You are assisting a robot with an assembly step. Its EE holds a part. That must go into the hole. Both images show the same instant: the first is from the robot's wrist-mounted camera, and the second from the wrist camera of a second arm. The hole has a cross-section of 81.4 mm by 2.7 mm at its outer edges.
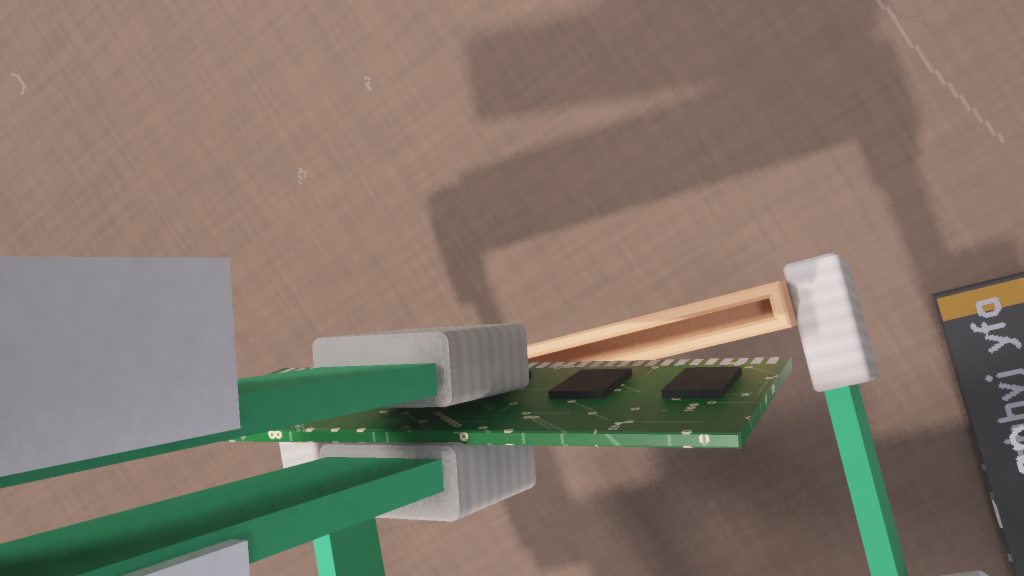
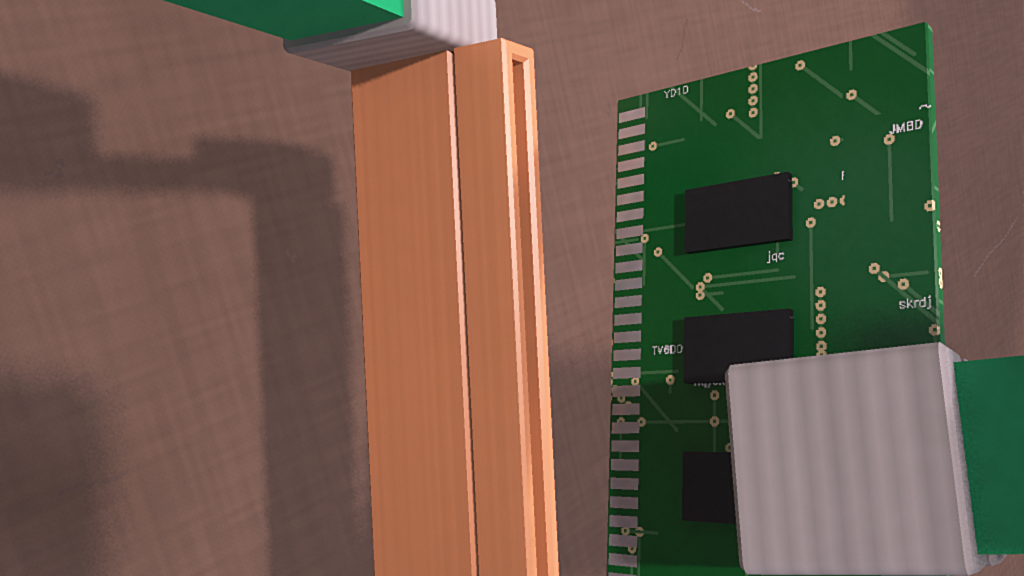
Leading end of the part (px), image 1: x=510, y=368
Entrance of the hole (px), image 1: x=513, y=370
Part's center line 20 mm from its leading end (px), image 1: x=448, y=402
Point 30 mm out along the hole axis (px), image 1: x=423, y=391
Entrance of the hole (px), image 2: x=537, y=411
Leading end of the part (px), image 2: x=612, y=445
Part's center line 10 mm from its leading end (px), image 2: x=691, y=446
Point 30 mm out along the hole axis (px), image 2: x=795, y=417
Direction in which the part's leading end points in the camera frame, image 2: [-0.77, 0.09, 0.64]
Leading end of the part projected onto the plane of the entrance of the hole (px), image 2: x=541, y=442
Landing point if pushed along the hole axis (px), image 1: x=533, y=362

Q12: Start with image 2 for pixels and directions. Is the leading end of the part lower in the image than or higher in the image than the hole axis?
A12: Lower

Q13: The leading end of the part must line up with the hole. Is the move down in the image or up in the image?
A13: Up

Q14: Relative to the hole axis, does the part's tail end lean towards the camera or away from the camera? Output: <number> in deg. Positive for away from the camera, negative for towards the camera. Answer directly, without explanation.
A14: -8

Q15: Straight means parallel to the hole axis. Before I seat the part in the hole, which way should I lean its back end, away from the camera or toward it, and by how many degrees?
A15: Away from the camera, by 8 degrees.

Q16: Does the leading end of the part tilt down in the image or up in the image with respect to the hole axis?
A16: Down

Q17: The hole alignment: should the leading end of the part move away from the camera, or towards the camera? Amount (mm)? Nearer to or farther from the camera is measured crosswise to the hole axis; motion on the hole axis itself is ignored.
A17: 1 mm towards

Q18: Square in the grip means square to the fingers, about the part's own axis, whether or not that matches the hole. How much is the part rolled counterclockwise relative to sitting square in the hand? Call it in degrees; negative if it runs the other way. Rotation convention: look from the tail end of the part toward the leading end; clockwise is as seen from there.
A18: -1

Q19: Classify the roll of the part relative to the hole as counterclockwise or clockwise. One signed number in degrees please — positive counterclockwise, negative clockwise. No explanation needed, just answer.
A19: -12

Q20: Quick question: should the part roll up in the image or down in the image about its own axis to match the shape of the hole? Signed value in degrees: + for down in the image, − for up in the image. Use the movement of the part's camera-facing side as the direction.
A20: 12

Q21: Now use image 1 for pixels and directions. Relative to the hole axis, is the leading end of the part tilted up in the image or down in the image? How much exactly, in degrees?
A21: 7 deg up

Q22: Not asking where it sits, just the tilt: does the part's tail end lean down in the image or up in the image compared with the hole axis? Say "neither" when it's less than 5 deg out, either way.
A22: Down
